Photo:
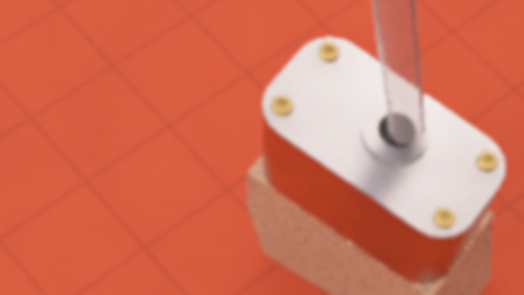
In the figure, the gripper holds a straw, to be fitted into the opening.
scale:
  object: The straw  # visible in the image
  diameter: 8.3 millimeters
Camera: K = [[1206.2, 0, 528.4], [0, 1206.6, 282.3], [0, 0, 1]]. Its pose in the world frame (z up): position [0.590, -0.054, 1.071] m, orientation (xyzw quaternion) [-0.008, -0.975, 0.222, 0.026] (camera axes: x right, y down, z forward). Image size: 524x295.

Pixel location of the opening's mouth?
x=396, y=129
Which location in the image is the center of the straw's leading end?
x=407, y=128
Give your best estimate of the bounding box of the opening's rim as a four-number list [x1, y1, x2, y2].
[377, 111, 416, 147]
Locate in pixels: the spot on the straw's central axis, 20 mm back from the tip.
x=402, y=80
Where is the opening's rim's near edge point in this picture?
x=392, y=146
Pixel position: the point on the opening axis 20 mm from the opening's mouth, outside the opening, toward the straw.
x=406, y=87
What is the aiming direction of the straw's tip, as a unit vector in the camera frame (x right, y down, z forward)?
[-0.04, 0.39, 0.92]
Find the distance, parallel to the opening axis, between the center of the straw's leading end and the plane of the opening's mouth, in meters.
0.0026 m
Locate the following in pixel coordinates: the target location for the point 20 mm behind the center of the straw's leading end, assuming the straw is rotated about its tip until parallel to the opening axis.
x=418, y=86
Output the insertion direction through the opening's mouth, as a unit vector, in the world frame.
[0.16, -0.11, -0.98]
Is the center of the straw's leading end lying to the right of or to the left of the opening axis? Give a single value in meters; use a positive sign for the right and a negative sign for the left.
+0.0023
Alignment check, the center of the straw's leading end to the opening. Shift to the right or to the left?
Left
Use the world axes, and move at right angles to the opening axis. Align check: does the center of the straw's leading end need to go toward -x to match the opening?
No
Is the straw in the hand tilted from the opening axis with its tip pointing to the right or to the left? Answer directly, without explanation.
Right
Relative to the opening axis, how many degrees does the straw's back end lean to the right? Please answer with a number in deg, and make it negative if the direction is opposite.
-10
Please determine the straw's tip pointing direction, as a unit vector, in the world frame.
[-0.01, -0.05, -1.00]
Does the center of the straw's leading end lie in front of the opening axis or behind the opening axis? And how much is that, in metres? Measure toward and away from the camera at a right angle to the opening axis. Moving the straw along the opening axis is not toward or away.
0.0003 m in front
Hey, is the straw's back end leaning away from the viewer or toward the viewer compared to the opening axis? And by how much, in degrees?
1° away
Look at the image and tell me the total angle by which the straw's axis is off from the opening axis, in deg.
10
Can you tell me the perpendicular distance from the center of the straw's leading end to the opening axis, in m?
0.0023
